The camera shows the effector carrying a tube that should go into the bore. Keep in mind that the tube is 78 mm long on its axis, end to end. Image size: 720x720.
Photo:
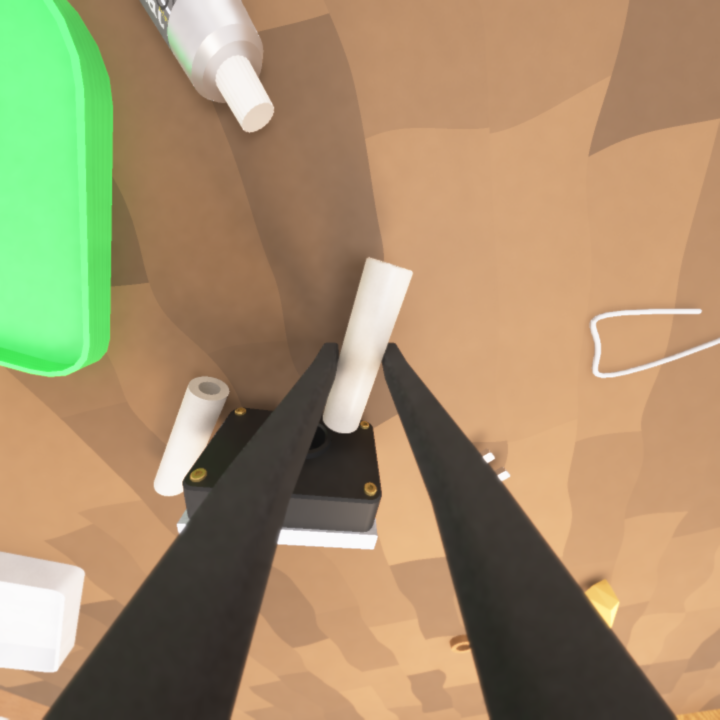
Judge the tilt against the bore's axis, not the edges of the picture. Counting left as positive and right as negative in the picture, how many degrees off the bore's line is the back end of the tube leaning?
-6°

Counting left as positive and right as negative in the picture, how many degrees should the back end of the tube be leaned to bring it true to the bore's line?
6°

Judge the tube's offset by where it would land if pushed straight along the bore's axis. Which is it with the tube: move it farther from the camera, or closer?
Move it closer to the camera, 6 mm.

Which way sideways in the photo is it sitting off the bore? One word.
right

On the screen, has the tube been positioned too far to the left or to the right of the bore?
It has been positioned too far to the right.
